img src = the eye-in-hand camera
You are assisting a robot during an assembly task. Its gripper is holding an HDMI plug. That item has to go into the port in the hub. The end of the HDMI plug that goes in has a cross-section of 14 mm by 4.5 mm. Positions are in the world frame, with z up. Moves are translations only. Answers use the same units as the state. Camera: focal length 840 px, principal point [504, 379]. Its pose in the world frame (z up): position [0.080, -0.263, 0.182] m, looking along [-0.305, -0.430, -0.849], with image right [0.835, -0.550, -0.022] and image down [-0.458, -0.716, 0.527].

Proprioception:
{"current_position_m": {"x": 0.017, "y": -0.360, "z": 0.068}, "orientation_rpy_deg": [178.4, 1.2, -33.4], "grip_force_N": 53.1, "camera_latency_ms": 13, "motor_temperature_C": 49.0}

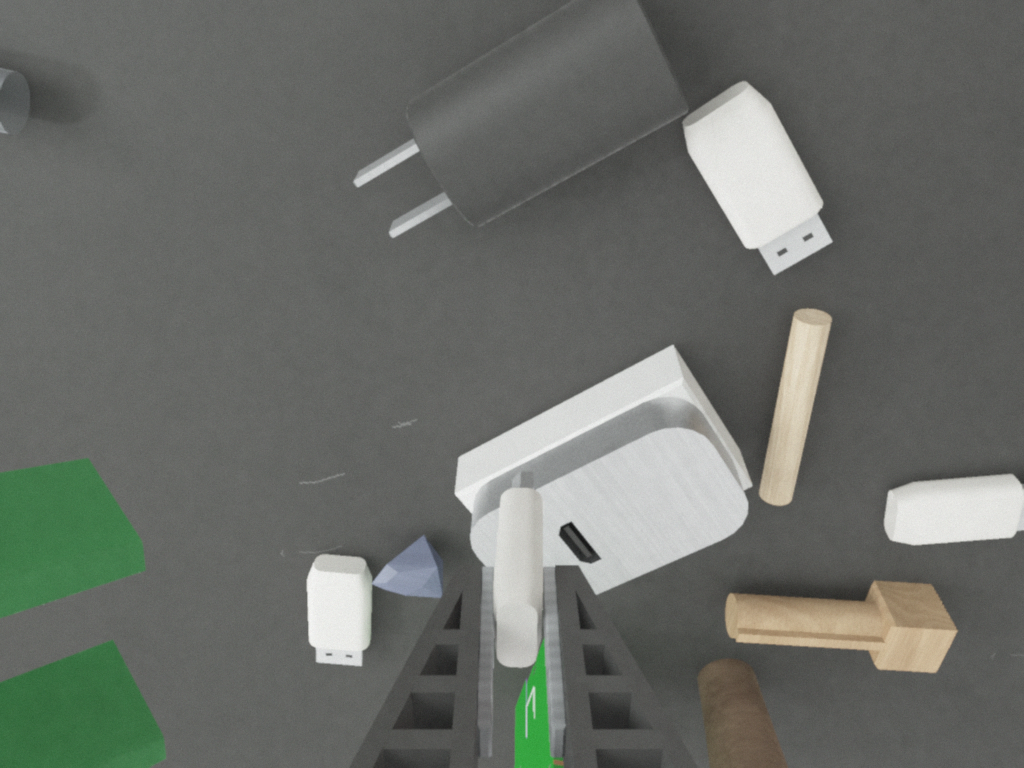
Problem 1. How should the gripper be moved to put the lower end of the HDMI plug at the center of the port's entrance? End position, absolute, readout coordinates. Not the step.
{"x": 0.015, "y": -0.387, "z": 0.057}
